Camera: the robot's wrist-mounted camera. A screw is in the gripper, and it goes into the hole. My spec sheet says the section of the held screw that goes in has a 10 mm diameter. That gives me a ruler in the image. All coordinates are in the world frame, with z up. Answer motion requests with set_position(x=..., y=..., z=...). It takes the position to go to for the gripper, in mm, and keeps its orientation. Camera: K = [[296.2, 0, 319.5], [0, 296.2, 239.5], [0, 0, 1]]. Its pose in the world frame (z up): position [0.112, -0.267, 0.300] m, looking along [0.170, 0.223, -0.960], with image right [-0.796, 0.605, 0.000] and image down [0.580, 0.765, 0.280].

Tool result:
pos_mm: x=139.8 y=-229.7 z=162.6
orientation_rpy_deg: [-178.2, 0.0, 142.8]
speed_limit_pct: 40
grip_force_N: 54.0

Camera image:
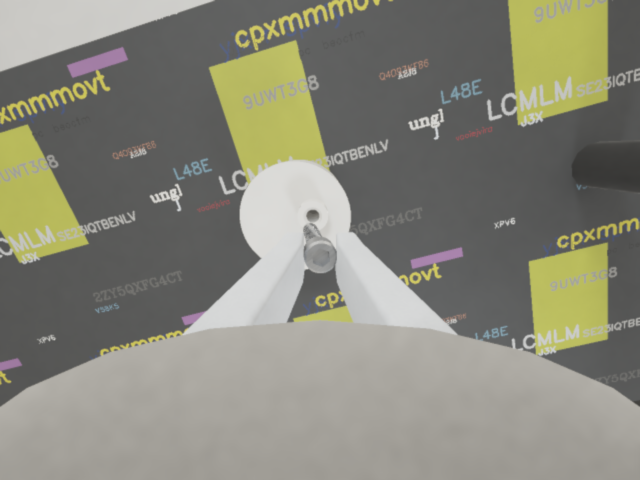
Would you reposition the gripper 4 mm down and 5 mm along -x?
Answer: set_position(x=134.8, y=-229.7, z=158.6)
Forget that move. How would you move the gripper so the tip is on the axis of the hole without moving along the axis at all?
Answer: set_position(x=138.9, y=-229.8, z=162.6)
